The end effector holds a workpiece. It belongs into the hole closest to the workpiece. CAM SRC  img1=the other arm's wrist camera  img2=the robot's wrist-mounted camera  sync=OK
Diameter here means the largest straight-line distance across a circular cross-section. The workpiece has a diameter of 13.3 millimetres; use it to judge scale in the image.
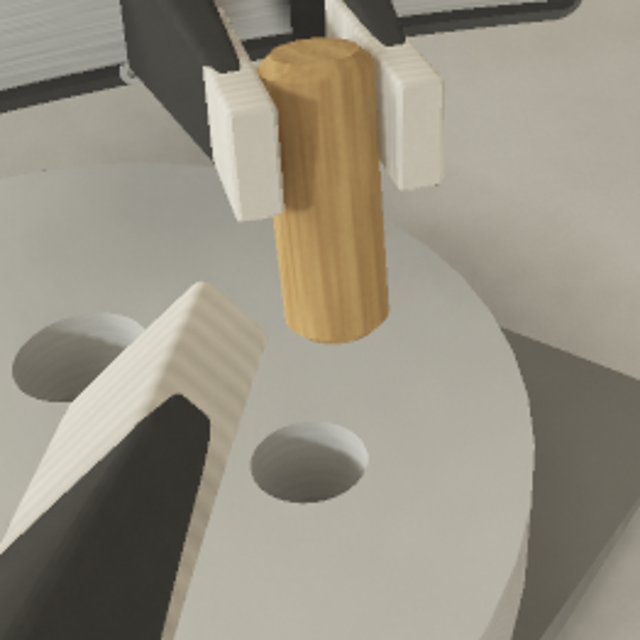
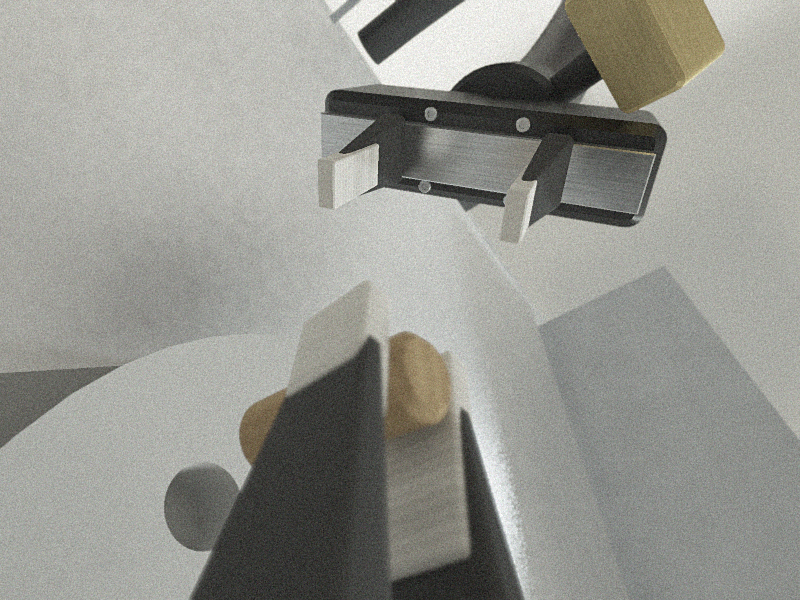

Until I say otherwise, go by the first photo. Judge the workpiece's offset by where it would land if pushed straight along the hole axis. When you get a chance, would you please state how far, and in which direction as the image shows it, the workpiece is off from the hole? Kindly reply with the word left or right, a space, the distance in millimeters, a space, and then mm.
right 5.7 mm
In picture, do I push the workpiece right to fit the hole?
No
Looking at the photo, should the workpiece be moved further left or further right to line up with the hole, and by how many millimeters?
Further left, 5.7 mm
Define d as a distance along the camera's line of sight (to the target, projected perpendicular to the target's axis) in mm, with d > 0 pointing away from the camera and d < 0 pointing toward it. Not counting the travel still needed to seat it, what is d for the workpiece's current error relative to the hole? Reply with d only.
-1.7
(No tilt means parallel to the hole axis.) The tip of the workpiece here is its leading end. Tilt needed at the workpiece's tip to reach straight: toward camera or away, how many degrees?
Away, 5°
